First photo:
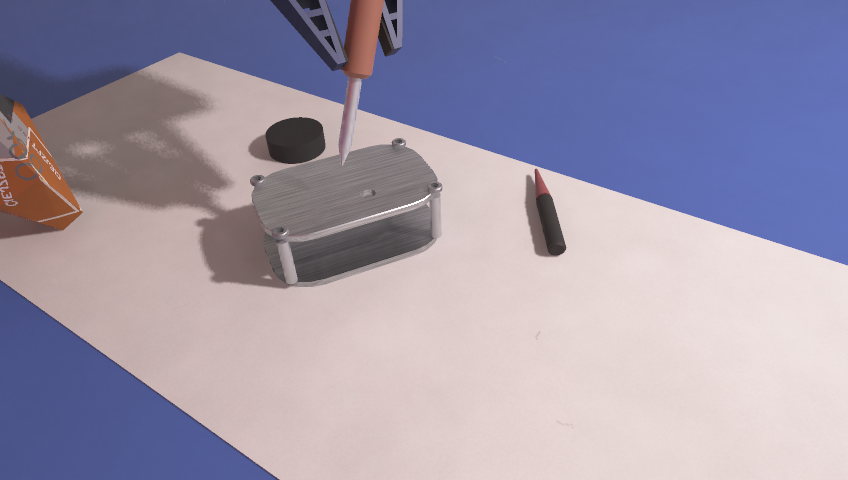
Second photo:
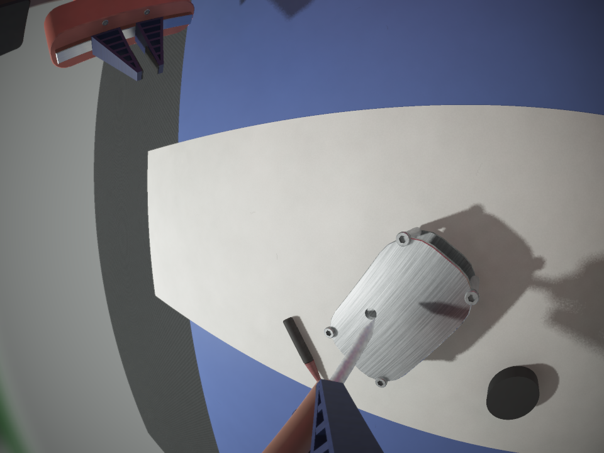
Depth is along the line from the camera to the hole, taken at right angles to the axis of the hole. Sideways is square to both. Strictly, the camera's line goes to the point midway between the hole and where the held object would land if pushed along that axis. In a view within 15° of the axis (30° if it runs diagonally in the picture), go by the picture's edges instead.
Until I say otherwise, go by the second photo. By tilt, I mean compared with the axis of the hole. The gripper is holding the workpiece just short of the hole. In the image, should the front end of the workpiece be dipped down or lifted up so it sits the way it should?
down
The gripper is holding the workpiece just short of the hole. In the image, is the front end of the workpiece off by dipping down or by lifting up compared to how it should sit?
up
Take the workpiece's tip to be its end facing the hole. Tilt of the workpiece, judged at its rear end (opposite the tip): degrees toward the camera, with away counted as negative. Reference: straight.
-20°
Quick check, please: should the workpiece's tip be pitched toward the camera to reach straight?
No
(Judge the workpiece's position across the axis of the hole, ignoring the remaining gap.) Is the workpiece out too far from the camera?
No
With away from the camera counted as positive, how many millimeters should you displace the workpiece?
8.8 mm
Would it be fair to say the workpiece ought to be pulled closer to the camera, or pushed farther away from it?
pushed
